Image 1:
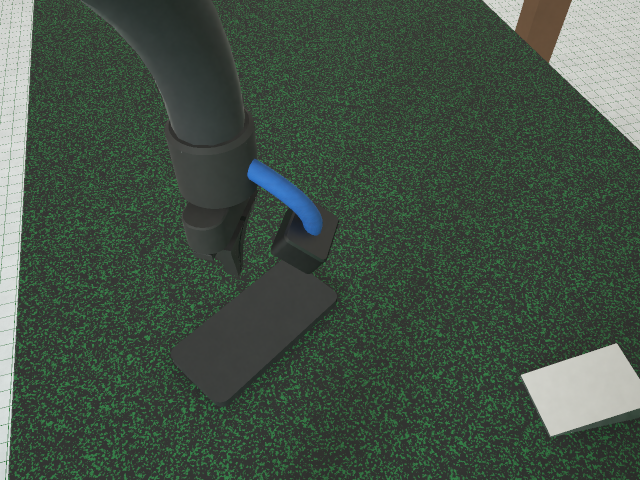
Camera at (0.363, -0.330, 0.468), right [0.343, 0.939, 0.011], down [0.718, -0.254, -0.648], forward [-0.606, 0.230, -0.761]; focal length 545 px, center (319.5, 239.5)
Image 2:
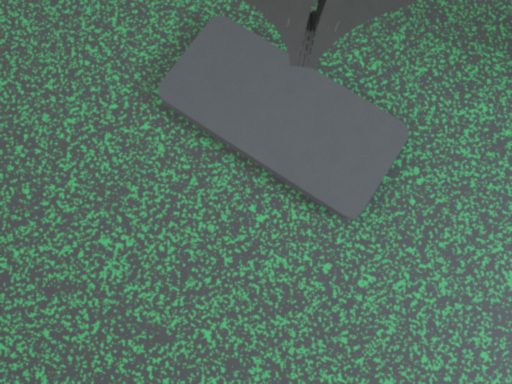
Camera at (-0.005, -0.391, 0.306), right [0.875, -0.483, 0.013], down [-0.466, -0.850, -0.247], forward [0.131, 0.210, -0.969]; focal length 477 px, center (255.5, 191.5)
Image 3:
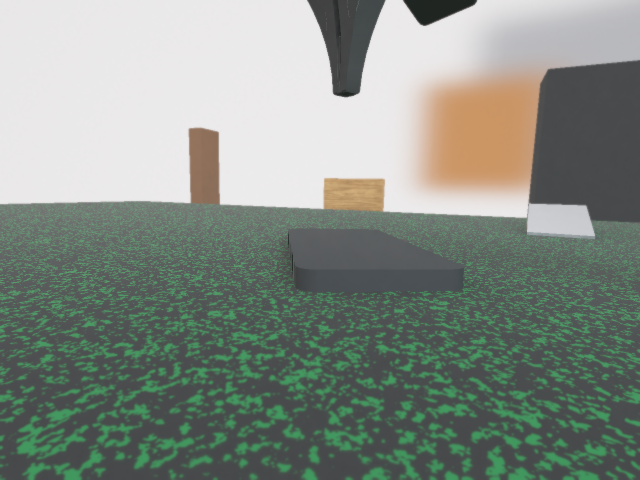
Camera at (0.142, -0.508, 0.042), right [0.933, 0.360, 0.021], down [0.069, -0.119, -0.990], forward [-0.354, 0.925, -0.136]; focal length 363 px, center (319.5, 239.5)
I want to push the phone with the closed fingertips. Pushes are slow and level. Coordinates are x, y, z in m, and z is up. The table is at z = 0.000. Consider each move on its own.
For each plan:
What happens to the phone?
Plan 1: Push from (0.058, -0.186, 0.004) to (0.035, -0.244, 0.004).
It slides, and turns counterclockwise by about 20° (seen from above).
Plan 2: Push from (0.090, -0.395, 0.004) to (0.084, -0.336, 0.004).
It slides along with almost no turn.
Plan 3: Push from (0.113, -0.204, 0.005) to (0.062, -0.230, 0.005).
It slides, and turns counterclockwise by about 15° (seen from above).
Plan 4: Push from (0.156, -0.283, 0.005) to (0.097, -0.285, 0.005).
It slides along with almost no turn.
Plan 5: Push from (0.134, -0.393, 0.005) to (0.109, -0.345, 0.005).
It slides along with almost no turn.
